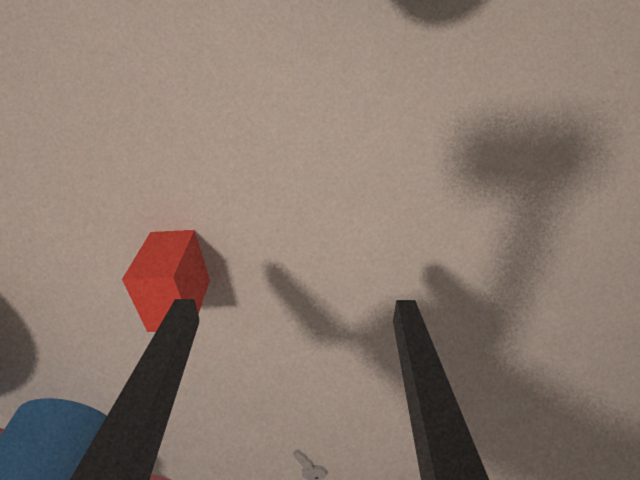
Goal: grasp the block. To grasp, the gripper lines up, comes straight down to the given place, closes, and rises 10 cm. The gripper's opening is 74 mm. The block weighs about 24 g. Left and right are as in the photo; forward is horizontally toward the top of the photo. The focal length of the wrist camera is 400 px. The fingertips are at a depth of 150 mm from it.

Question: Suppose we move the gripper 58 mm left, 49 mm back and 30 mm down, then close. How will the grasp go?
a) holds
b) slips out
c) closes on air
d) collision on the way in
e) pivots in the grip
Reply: c

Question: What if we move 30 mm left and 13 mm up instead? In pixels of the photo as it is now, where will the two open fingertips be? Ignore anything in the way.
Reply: (102, 336) and (314, 337)

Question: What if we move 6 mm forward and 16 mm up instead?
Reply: (181, 329) and (403, 330)

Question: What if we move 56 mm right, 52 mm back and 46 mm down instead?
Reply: (339, 314) and (475, 314)

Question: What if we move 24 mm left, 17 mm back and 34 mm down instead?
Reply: (171, 280) and (329, 281)

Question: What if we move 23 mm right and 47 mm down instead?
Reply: (270, 235) and (428, 236)

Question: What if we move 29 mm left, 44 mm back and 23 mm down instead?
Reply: (165, 336) and (317, 337)

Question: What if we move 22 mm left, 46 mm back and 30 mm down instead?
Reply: (185, 329) and (332, 330)

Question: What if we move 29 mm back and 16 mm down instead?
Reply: (217, 328) and (382, 329)
